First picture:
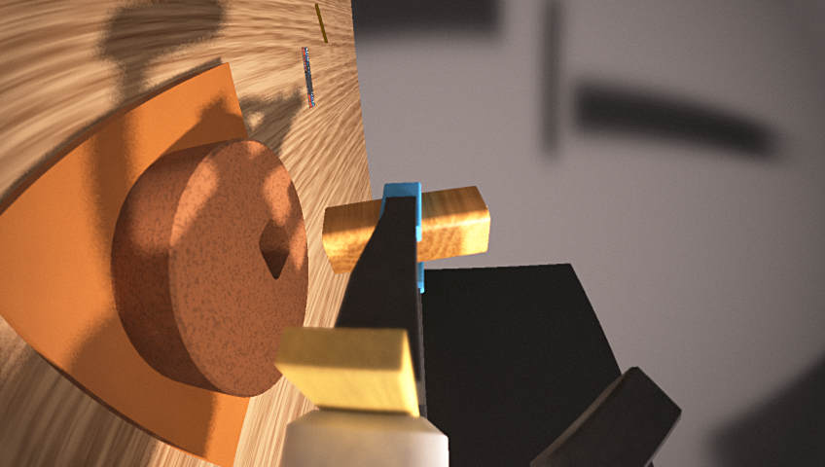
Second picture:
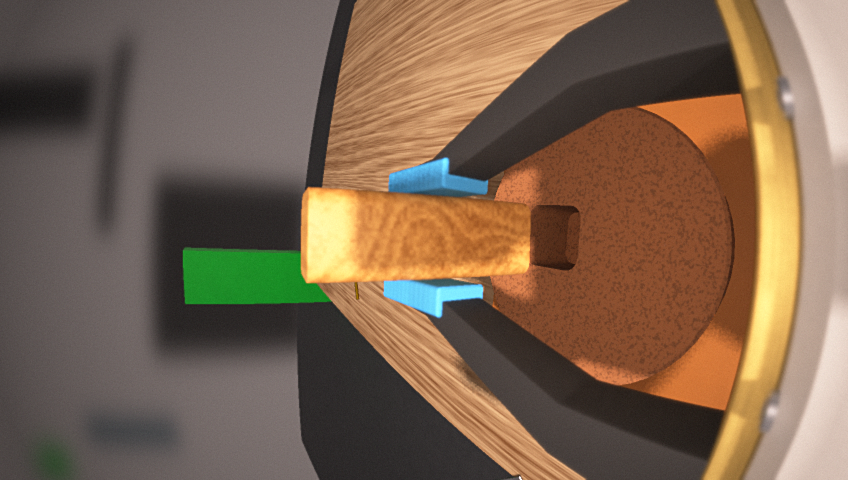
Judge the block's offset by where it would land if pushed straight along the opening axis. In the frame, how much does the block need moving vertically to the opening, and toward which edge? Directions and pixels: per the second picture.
1.6 mm, toward the top edge

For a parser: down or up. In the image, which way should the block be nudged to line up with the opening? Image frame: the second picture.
up

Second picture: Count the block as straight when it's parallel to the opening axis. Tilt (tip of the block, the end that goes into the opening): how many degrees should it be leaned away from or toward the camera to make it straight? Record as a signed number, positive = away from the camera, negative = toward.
8°

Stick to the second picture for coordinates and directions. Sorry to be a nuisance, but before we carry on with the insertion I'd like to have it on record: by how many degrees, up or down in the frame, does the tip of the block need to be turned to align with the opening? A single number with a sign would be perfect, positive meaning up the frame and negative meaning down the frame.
-2°

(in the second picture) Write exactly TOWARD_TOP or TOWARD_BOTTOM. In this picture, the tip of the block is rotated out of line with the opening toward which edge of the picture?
TOWARD_TOP

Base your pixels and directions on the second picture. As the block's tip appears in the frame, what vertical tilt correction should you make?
Tip tilted down

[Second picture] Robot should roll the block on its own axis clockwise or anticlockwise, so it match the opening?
clockwise

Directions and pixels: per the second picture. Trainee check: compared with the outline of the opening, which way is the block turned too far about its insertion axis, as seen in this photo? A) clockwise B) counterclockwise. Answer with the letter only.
B
